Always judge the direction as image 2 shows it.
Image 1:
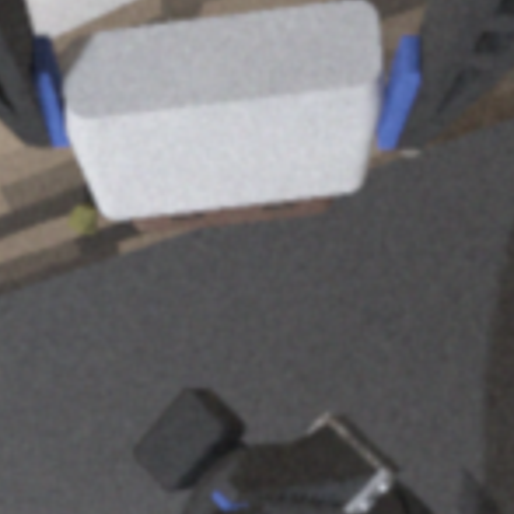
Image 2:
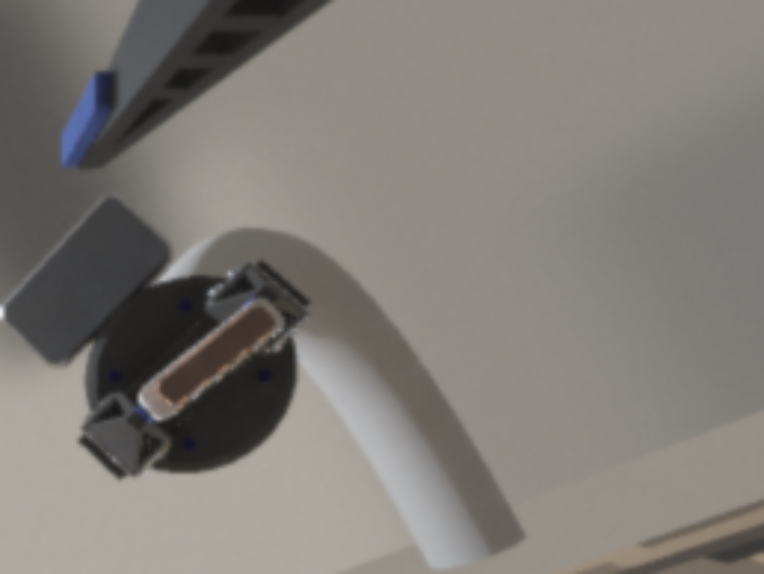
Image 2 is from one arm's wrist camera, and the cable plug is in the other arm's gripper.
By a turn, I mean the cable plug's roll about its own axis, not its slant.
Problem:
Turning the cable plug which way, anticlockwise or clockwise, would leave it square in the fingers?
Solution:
Anticlockwise
